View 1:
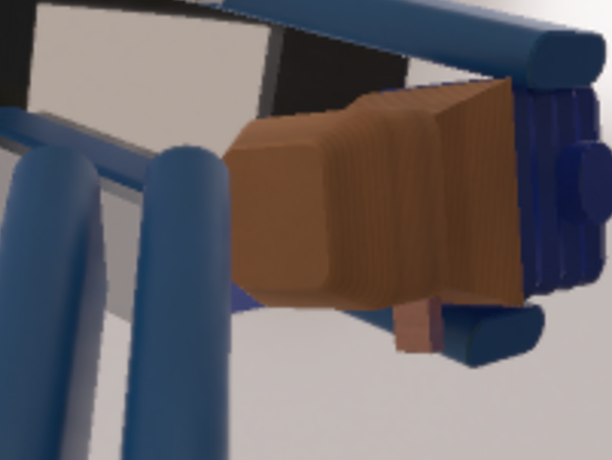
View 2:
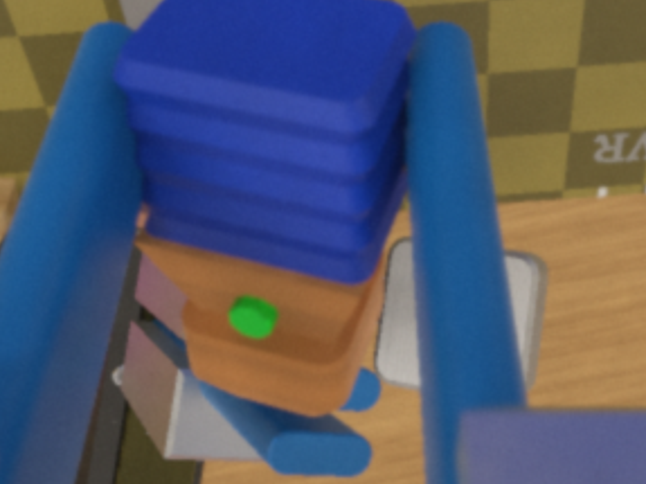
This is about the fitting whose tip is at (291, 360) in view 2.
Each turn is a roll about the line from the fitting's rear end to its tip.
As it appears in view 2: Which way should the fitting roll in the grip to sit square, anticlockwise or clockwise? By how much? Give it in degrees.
anticlockwise, 18°
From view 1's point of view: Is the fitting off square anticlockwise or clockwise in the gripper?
anticlockwise
